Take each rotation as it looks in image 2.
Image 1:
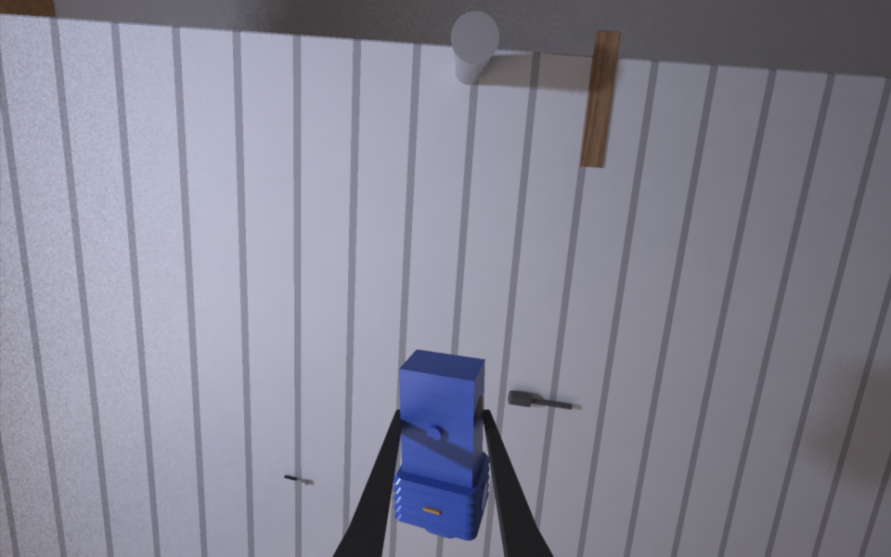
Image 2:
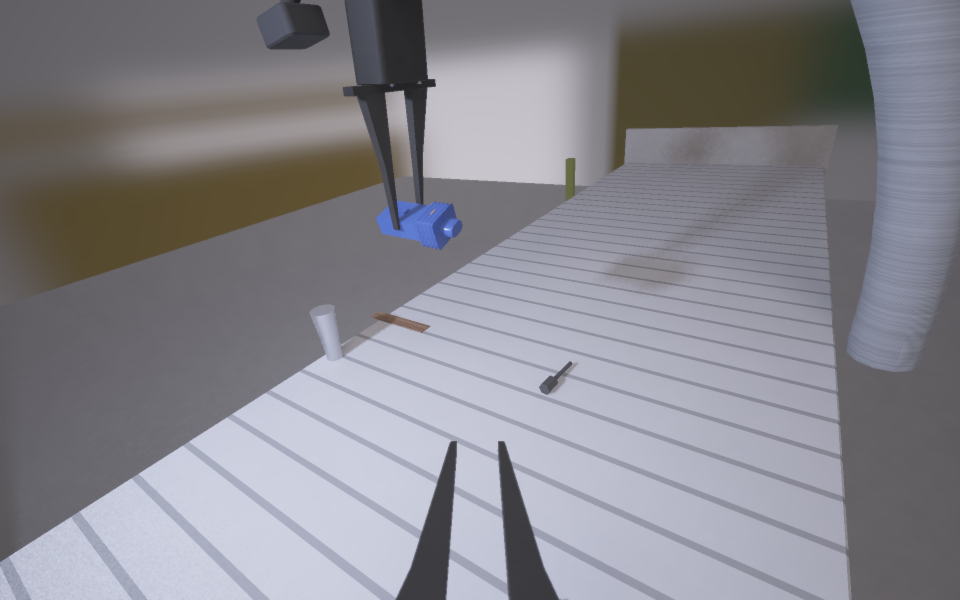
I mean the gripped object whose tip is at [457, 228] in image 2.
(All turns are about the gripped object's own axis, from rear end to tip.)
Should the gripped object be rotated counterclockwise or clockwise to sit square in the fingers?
clockwise
